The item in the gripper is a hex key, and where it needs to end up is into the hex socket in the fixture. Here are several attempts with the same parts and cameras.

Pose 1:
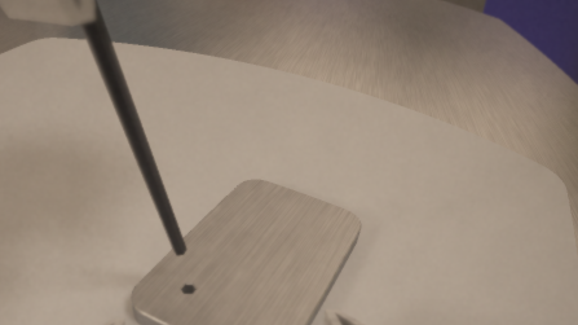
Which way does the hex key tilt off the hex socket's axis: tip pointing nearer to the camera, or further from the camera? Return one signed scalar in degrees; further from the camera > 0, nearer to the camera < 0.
17
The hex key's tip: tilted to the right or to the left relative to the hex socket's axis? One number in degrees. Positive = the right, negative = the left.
10
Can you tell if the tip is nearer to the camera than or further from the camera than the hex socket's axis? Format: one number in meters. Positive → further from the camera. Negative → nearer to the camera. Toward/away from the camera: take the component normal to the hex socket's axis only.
0.002
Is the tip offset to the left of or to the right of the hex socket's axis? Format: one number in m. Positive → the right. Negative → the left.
-0.002
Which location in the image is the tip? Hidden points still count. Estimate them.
(180, 250)
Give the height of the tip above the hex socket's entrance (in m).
0.010

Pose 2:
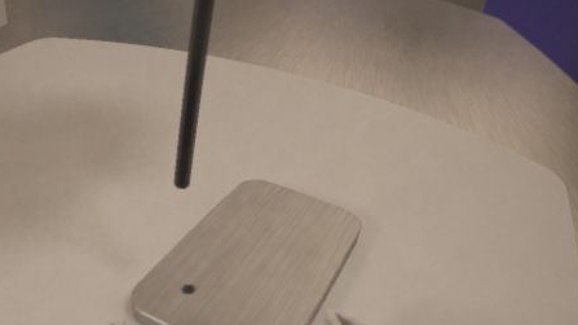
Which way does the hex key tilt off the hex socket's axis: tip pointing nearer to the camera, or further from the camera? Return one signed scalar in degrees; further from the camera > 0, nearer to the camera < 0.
-1
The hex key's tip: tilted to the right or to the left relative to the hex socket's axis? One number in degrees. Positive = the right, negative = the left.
-7
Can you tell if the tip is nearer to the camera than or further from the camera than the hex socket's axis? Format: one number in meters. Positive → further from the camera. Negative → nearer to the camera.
0.001
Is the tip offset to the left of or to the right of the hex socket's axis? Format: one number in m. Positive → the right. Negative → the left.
-0.001
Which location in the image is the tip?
(181, 185)
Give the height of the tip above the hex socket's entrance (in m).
0.029

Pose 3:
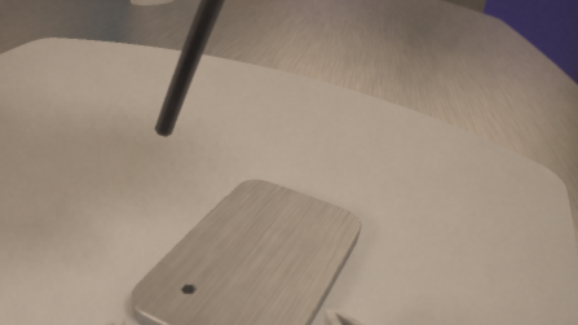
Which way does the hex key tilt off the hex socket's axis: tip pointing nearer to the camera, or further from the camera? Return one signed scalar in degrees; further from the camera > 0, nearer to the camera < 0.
10
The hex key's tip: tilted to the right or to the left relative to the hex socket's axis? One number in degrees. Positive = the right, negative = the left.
-18
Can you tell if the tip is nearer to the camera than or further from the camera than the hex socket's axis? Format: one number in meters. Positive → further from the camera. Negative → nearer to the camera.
-0.002
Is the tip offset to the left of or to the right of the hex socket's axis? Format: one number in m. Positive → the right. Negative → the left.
-0.004
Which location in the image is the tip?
(162, 132)
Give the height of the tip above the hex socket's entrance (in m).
0.043

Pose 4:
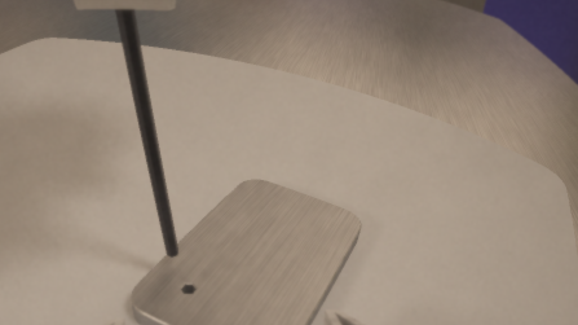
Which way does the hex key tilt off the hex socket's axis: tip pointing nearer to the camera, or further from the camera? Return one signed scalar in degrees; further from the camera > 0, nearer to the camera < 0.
5
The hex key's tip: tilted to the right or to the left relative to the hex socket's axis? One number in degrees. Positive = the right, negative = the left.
6
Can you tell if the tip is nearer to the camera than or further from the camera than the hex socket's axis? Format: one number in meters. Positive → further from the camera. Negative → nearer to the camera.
0.009
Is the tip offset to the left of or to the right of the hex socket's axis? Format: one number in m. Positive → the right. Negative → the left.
-0.004
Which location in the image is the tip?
(172, 253)
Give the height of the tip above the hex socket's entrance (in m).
0.003

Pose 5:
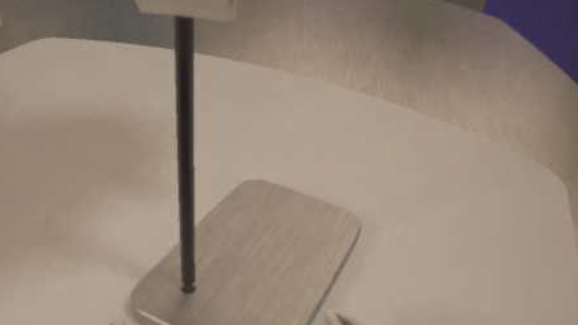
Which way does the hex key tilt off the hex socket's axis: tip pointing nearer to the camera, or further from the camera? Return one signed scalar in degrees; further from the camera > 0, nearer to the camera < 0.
0
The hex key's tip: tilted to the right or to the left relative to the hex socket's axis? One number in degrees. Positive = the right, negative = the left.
0
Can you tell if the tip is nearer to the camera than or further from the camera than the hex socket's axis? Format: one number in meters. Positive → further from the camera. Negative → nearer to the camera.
0.000
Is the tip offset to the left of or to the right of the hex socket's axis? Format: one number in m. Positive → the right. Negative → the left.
0.000
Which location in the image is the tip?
(188, 282)
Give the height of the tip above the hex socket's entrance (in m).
0.002

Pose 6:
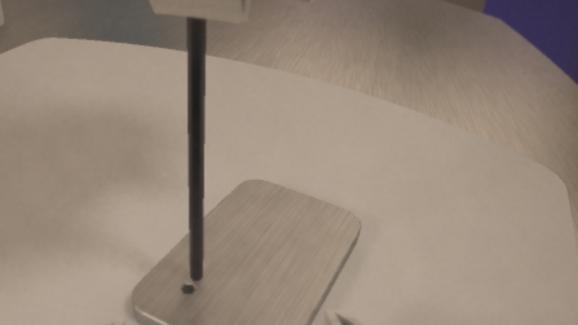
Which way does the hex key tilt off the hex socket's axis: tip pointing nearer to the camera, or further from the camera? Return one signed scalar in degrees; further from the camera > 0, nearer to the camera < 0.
0
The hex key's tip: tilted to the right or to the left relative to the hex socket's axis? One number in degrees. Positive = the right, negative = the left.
0
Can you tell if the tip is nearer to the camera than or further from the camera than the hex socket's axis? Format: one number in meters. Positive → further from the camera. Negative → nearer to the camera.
0.002
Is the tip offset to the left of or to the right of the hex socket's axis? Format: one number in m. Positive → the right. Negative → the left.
0.002
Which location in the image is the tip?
(196, 277)
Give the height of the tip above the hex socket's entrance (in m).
0.001

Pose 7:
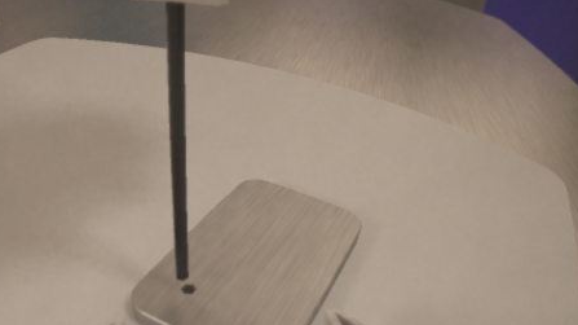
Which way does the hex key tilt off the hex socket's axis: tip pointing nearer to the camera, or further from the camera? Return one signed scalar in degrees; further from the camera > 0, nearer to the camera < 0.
0
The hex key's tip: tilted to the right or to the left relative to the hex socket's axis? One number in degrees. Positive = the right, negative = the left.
0
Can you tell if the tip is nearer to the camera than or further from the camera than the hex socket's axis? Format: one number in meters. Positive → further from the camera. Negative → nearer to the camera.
-0.001
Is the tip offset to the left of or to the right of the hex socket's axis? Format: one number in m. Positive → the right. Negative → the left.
-0.001
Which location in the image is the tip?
(182, 276)
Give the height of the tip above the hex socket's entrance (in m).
0.004

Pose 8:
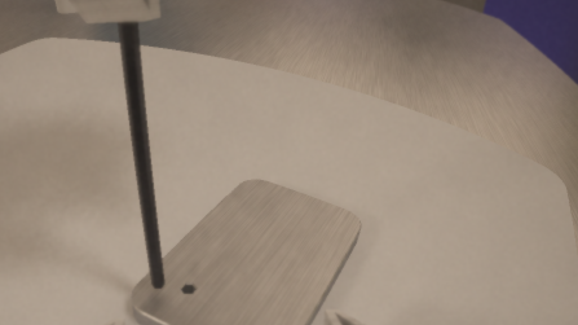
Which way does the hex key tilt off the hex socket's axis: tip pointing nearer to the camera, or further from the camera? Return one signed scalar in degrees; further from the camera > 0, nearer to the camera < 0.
1
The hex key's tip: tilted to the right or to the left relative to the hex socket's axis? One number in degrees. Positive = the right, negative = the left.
2
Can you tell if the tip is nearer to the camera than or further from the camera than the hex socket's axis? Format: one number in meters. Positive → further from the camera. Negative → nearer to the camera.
0.000
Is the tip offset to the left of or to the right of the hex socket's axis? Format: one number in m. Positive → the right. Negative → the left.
-0.007
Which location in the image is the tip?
(158, 285)
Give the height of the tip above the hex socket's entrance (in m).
0.002
